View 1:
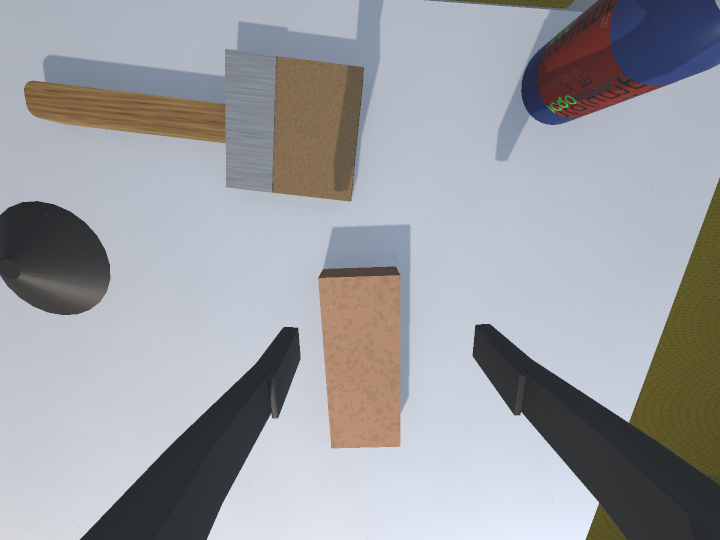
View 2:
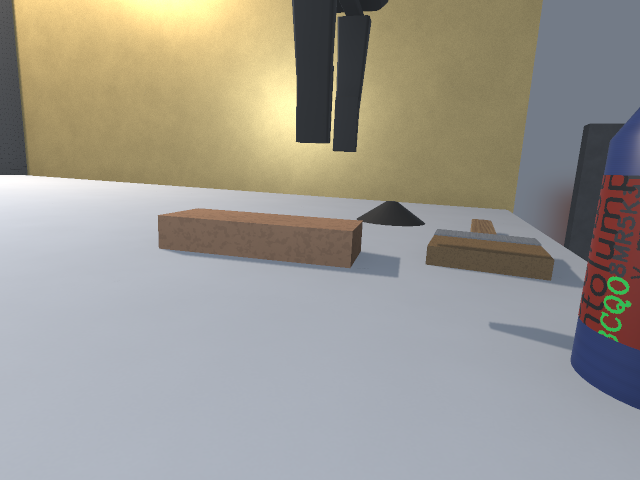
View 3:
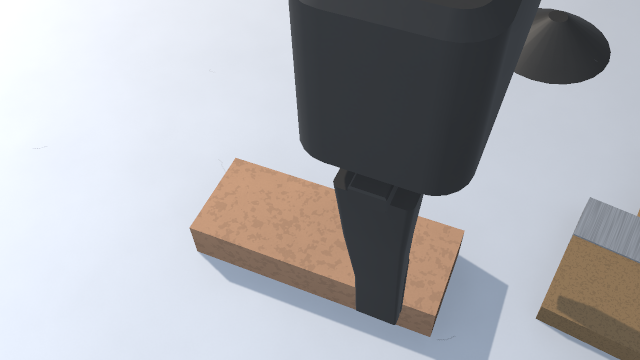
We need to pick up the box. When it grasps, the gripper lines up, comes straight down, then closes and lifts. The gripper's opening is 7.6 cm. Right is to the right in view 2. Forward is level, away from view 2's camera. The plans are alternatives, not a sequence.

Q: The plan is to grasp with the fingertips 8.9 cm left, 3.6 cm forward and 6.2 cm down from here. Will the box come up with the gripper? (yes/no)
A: yes

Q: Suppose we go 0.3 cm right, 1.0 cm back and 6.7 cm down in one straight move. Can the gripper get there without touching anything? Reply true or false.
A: false

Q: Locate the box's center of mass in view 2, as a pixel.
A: (264, 234)

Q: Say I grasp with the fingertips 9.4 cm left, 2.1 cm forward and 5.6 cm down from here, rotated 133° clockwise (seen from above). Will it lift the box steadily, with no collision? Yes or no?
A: No

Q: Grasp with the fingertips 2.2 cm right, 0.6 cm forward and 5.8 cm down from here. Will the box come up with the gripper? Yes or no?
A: Yes

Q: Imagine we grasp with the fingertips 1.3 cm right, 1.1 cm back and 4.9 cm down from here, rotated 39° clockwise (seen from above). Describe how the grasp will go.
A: It slips out as the fingers close.
